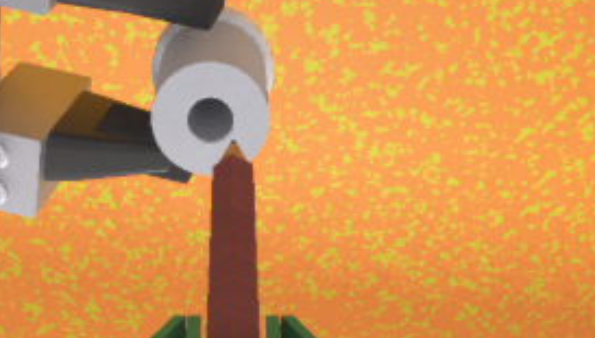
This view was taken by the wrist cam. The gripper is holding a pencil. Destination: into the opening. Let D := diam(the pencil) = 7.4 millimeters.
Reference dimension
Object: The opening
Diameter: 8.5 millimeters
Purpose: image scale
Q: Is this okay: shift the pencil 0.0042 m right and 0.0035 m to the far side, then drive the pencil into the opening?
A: Not yet. That move goes the wrong way. Shift the pencil 0.0042 m left and 0.0035 m to the far side. Then guide it straight in.
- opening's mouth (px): (210, 120)
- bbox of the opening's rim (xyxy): [187, 97, 233, 142]
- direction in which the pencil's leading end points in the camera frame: [0.00, -0.55, 0.83]
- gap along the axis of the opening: 0.0190 m
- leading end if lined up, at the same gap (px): (208, 160)
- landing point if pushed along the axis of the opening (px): (233, 102)
